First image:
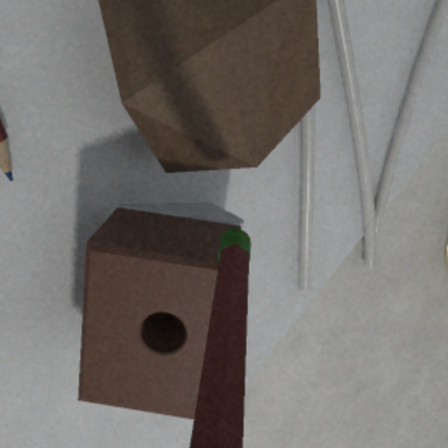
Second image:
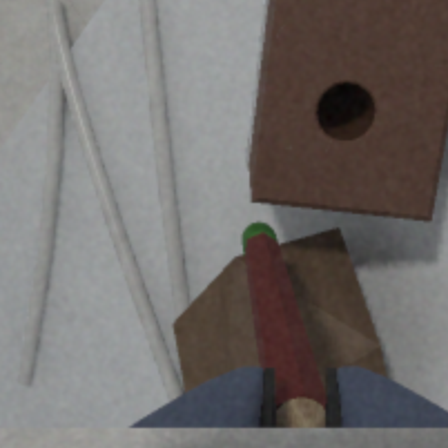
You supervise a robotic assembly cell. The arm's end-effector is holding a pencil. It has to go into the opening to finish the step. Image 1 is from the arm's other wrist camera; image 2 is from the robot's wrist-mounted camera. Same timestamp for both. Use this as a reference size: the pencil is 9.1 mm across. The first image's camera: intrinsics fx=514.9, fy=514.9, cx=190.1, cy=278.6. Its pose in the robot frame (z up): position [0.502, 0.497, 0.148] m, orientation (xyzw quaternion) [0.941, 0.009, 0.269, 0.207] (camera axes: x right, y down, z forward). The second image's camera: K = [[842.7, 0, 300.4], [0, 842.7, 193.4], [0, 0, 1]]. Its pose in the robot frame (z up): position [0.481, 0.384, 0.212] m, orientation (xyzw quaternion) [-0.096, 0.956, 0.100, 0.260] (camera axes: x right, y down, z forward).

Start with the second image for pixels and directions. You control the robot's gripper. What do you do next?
Swing the pencil's tail end 4.3° down in the image, pivoting on its leading end. Move the pencil 23 mm right and 33 mm up in the image. Then push it straight in.
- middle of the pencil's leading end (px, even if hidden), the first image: (235, 241)
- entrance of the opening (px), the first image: (162, 333)
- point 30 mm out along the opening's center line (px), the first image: (147, 385)
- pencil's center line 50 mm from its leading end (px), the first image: (227, 330)
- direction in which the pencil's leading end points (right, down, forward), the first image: [0.12, -0.44, 0.89]
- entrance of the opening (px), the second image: (346, 112)
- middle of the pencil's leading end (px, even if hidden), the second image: (258, 238)
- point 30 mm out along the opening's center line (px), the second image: (363, 133)
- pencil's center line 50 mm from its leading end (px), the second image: (271, 294)
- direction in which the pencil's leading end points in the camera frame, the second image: [-0.10, -0.18, 0.98]
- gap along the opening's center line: 1 mm
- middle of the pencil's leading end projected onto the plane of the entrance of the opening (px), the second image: (258, 236)
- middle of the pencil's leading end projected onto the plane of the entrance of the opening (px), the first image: (235, 240)

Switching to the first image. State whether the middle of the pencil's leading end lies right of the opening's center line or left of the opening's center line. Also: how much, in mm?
right, 17 mm

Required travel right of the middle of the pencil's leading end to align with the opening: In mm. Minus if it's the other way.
-17
